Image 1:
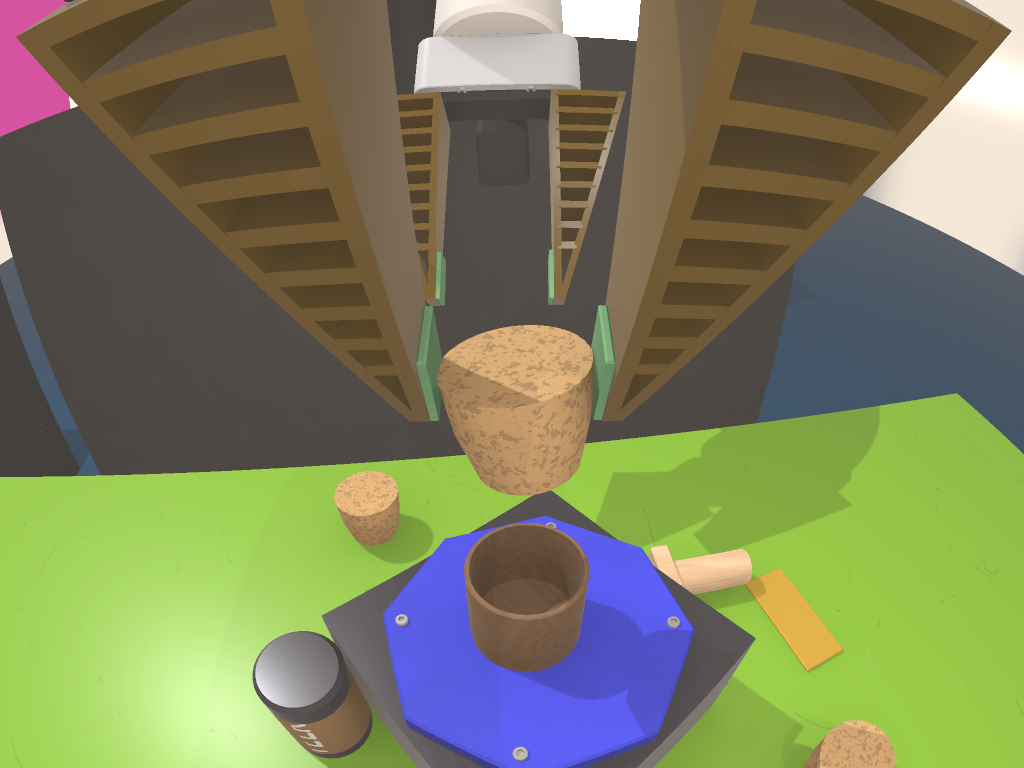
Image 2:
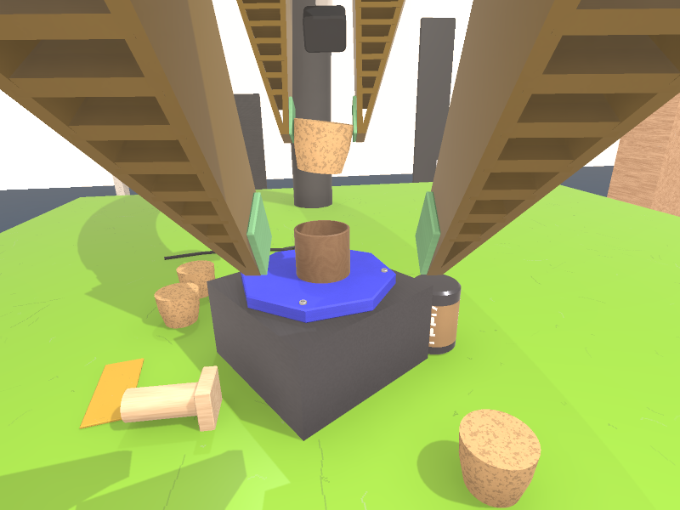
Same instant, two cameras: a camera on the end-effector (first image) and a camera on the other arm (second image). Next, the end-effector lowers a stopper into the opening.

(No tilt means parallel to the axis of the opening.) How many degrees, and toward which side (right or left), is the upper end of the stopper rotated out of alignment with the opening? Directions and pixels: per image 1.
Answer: 7° to the left
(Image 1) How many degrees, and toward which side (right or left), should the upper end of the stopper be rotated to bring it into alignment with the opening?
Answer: 7° to the right
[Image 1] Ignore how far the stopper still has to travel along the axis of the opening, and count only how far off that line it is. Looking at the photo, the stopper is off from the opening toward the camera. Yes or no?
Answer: No
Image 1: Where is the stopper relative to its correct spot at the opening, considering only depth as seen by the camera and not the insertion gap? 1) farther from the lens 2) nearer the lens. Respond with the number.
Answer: 1
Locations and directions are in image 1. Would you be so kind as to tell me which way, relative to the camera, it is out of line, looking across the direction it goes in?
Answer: Away from the camera
